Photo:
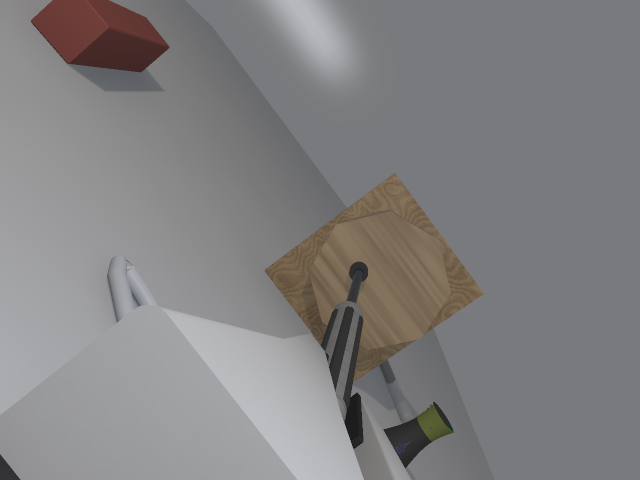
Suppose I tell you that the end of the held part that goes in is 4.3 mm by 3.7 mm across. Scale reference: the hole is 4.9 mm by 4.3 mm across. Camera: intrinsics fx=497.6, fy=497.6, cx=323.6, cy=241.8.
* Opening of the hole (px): (358, 273)
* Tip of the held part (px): (358, 273)
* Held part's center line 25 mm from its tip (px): (354, 289)
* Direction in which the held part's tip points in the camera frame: [0.14, -0.23, 0.96]
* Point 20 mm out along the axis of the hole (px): (357, 281)
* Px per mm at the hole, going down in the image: 2.0
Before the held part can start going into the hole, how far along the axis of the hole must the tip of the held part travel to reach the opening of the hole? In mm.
Hard to tell when looking along the axis: probably 0 to 8 mm. A look from the side would help.
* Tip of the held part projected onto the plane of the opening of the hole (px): (358, 272)
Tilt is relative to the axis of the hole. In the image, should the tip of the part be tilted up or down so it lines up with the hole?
down
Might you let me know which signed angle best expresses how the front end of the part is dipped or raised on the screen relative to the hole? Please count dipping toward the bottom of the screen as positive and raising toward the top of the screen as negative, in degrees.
-5.7°
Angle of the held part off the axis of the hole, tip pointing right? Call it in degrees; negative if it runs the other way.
3.0
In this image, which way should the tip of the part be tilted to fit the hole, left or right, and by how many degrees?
Left, 3.0 degrees
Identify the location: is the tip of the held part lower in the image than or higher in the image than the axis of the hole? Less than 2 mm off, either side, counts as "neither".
neither
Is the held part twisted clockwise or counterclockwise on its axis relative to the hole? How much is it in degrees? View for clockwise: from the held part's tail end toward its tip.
Unclear from this view: somewhere between 3.0° clockwise and 26.0° counterclockwise. I'd look again from closer, or from another side.
